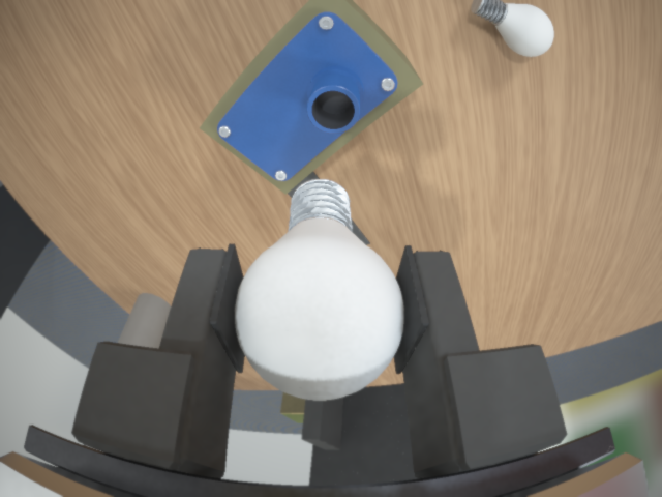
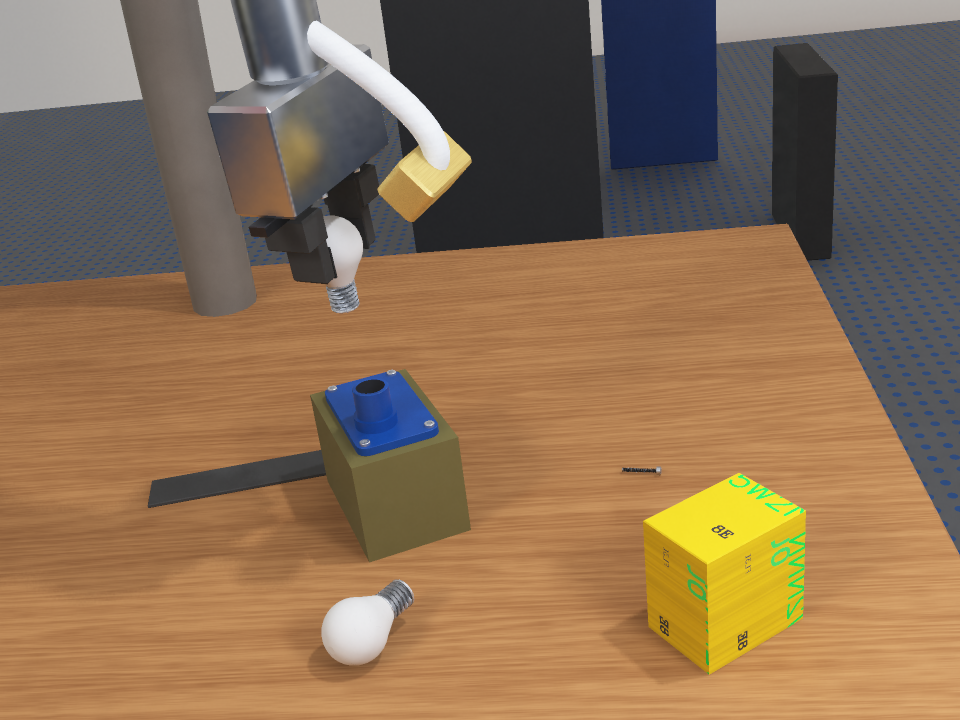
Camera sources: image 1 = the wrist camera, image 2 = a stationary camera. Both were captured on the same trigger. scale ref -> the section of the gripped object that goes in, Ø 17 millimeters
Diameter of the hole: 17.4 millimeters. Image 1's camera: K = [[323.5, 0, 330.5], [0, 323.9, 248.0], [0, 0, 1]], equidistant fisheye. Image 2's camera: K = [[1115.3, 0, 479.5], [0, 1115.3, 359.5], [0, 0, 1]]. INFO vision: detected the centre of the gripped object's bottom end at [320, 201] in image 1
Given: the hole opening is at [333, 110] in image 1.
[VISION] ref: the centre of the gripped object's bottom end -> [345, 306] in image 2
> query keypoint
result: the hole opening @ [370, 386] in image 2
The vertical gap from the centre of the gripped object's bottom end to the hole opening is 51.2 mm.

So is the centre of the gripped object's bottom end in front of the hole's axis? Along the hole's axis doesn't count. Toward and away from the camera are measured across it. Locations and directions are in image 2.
No

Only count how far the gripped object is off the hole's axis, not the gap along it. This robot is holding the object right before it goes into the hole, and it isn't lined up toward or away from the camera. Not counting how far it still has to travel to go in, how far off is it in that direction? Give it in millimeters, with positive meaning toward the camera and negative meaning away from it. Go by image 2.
-4.3 mm

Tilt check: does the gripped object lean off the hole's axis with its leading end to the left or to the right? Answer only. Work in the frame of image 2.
Right

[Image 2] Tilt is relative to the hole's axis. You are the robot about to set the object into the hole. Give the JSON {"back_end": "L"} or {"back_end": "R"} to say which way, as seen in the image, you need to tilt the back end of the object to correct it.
{"back_end": "R"}

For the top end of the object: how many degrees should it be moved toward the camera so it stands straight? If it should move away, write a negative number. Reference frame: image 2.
-4°

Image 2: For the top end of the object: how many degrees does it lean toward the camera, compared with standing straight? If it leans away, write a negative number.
+4°
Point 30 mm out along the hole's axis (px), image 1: [327, 144]
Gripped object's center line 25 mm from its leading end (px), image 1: [319, 268]
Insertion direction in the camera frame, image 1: [0.07, -0.72, 0.69]
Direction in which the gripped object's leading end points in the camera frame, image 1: [-0.02, -0.73, 0.69]
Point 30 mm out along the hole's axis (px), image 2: [362, 341]
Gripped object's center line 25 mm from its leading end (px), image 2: [336, 267]
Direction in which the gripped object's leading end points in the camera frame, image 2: [0.15, 0.84, 0.51]
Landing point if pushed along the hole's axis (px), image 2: [359, 385]
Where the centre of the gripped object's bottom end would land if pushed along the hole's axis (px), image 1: [332, 126]
